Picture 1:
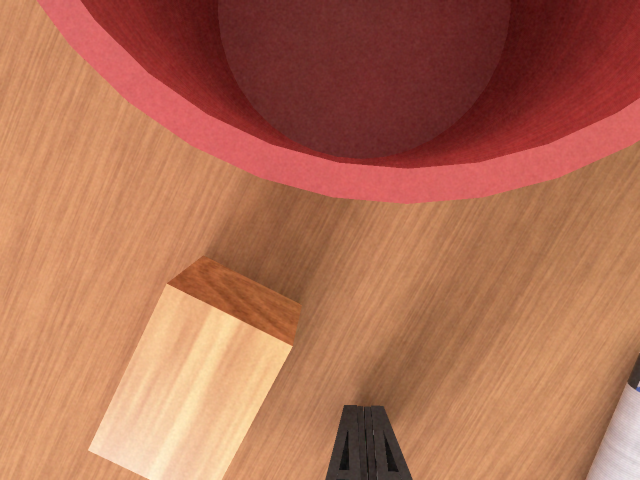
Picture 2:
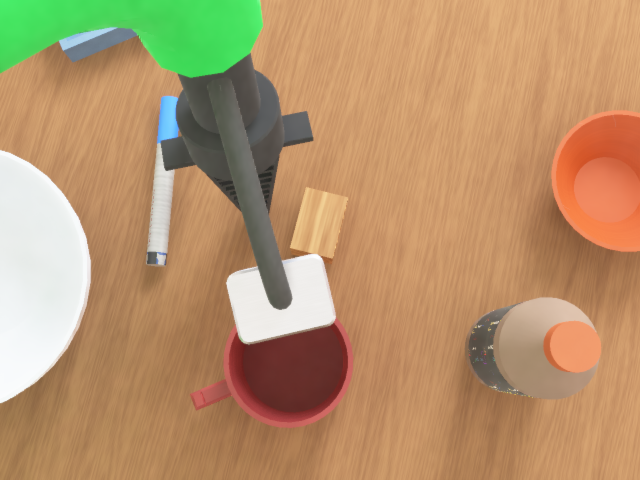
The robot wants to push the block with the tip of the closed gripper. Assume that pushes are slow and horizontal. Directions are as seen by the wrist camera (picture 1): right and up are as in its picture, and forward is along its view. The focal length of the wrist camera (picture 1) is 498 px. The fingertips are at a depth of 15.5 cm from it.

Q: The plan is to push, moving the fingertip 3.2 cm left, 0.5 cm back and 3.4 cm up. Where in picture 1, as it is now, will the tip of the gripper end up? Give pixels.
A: (258, 320)

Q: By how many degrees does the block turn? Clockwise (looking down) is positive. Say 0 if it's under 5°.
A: -24

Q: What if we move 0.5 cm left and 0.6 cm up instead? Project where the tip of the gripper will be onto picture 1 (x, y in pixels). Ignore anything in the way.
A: (345, 409)
